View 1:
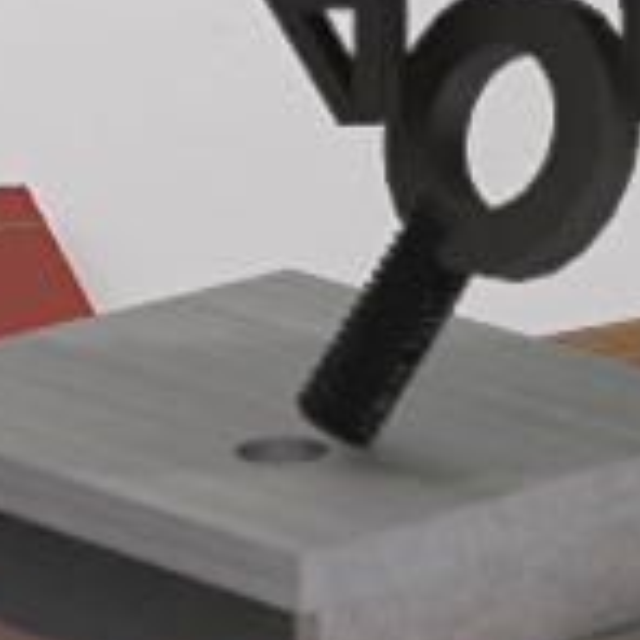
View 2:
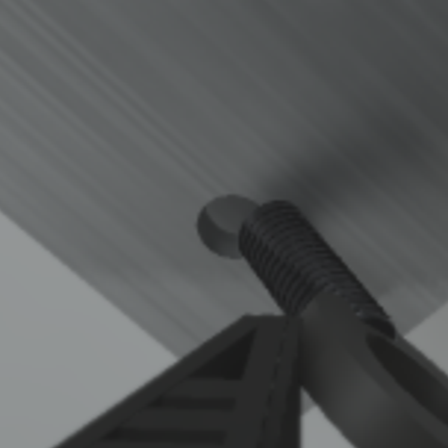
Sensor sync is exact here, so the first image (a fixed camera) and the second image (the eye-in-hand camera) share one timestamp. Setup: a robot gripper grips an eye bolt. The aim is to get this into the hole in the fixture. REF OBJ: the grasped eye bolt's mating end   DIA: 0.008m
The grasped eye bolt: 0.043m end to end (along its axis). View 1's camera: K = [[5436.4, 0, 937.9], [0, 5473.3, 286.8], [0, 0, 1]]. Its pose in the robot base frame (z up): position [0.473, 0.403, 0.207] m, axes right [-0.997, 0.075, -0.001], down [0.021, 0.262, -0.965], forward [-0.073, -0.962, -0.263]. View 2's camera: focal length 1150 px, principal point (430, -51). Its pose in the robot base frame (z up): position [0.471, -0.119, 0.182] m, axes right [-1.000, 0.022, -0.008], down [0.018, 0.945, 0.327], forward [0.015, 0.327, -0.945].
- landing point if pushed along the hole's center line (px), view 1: (333, 446)
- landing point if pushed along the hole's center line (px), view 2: (271, 220)

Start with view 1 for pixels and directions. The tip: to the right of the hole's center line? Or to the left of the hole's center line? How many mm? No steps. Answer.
4 mm right

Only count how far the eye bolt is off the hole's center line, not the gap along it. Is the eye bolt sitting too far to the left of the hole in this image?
No
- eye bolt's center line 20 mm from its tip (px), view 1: (448, 232)
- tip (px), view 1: (332, 423)
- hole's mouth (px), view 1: (282, 450)
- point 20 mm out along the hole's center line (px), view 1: (275, 224)

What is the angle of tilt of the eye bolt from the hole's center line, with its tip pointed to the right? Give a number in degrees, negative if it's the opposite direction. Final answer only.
-31

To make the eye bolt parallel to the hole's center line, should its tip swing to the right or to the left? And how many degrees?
31° right
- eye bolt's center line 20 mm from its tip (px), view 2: (353, 338)
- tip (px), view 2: (269, 230)

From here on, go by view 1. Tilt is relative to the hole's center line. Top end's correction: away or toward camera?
away

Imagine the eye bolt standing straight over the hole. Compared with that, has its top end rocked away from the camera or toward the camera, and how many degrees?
Toward the camera, 6 degrees.
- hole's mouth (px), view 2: (233, 227)
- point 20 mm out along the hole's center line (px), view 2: (198, 343)

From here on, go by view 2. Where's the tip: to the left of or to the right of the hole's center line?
right

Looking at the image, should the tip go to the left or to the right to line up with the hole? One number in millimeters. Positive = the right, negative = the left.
-4
